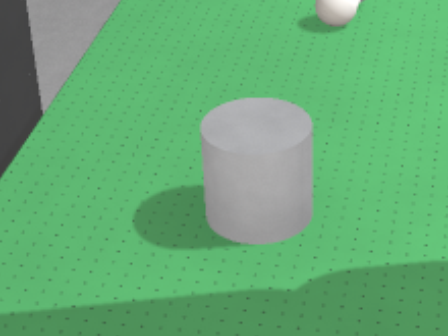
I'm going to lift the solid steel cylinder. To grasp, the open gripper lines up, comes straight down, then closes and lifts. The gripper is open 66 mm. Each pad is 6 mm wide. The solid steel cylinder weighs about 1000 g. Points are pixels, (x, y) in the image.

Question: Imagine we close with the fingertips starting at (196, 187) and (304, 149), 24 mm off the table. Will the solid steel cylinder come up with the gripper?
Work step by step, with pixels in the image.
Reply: Way in: clear.
The fingers overlap it by 30 mm from their tips.
Width at the pads: 55 mm
Once gripped, the pads press on it about 5° from head-on.
Weight: about 1000 g
Center of mass: (257, 169), 7 mm horizontally from the middle of where it's gripped
The pads can hold that.
Answer: Yes
